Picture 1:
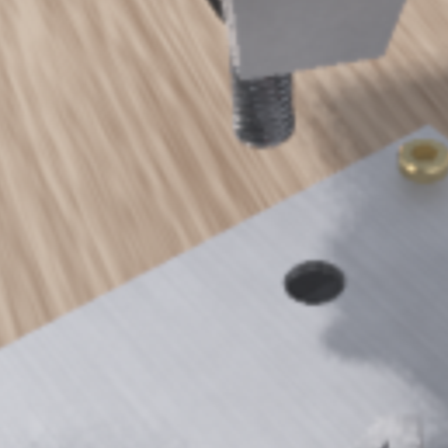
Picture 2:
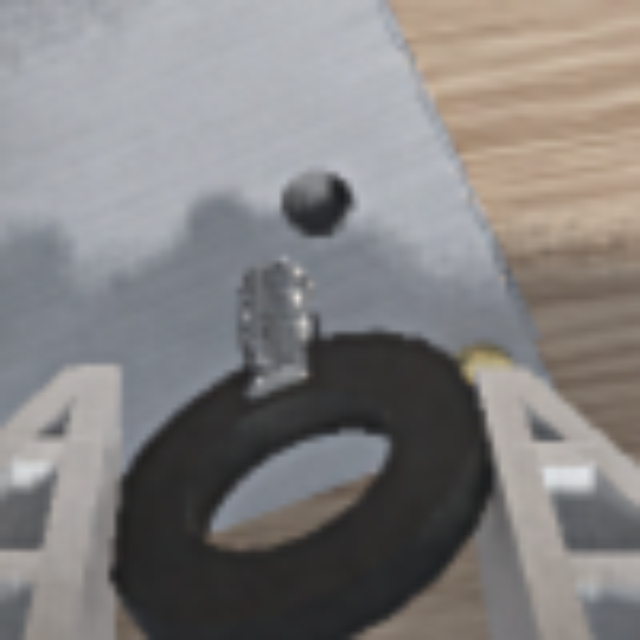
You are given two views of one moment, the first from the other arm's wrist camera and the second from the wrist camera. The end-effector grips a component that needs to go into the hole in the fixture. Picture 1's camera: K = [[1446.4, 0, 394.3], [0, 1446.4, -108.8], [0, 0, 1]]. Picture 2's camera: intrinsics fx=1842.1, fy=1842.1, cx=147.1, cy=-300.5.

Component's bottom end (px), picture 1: (264, 130)
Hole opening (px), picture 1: (314, 282)
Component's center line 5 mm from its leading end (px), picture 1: (262, 87)
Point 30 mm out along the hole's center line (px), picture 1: (312, 53)
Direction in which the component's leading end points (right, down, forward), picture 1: [-0.01, 0.88, 0.47]
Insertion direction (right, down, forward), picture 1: [-0.02, 0.87, 0.49]
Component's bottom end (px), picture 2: (276, 292)
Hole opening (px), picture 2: (317, 204)
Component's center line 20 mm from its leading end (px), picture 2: (293, 452)
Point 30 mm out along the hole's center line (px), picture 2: (336, 398)
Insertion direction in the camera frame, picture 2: [0.04, -0.22, 0.98]
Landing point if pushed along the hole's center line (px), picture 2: (269, 144)
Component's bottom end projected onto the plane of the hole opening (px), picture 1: (269, 322)

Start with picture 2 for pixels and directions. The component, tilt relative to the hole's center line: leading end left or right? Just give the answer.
Left

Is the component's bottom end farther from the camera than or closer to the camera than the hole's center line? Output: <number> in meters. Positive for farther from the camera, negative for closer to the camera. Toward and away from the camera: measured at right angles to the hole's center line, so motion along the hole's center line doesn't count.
-0.0061

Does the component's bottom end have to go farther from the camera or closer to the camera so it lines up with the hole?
Farther
